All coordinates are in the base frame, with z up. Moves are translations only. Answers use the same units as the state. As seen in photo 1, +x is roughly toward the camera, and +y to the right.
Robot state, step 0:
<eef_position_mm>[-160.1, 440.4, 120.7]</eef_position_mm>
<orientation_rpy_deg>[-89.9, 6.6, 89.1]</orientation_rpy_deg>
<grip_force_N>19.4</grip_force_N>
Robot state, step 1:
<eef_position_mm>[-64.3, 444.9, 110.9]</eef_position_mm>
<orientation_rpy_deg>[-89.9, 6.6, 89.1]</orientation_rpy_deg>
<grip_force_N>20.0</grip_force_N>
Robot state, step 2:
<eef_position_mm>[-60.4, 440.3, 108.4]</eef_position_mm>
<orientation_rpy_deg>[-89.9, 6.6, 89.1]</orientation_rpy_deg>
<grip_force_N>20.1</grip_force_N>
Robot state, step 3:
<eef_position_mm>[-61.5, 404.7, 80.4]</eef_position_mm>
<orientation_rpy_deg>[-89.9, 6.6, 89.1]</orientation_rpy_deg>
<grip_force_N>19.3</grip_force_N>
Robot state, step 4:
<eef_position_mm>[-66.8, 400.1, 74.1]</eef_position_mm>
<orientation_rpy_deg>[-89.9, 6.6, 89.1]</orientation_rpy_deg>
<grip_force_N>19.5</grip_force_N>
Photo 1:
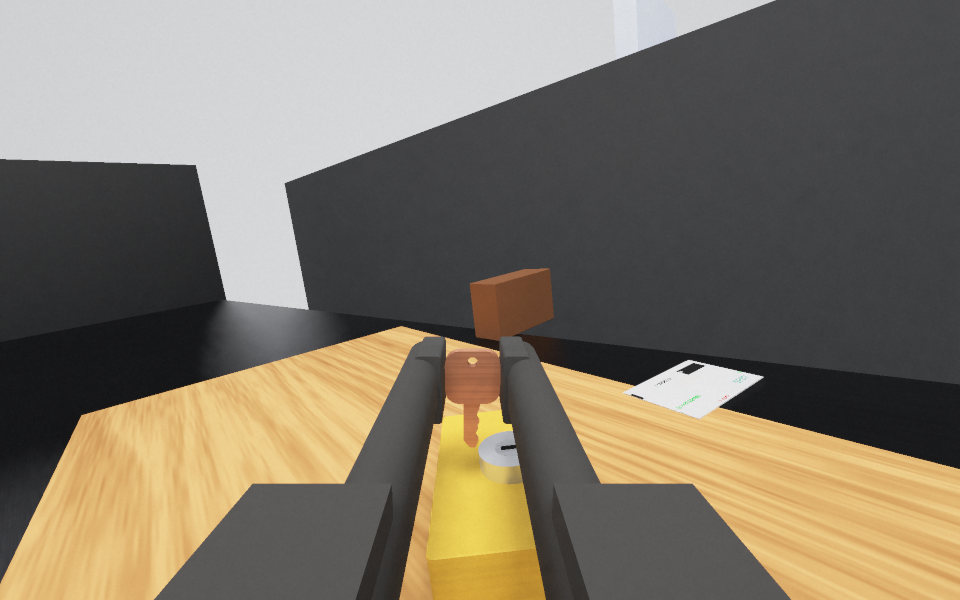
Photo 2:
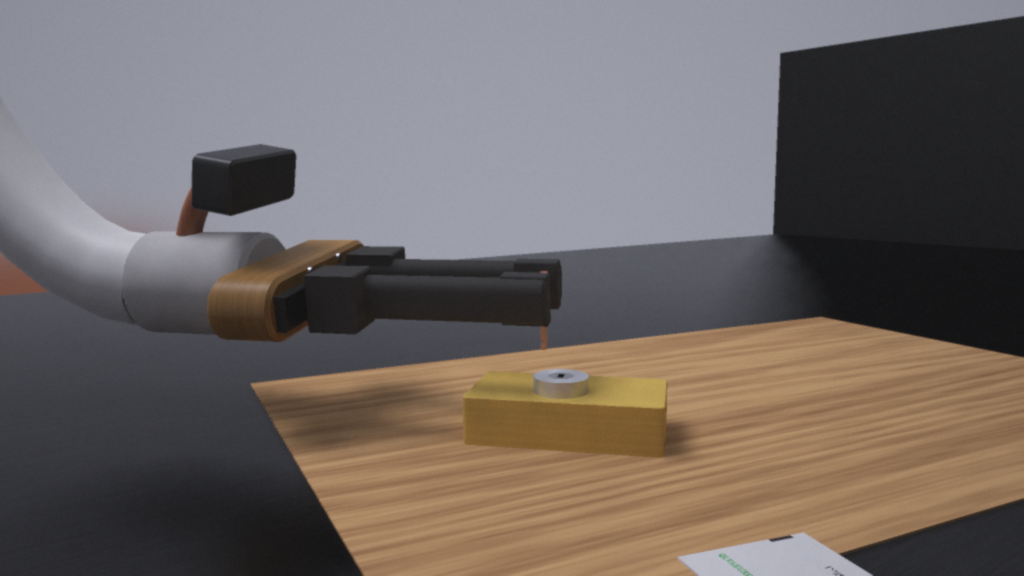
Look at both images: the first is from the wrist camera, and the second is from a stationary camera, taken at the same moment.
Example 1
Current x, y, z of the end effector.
[-66.8, 400.1, 74.1]
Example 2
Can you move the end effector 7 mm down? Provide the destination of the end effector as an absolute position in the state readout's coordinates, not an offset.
[-66.8, 400.1, 67.1]
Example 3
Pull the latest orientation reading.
[-89.9, 6.6, 89.1]
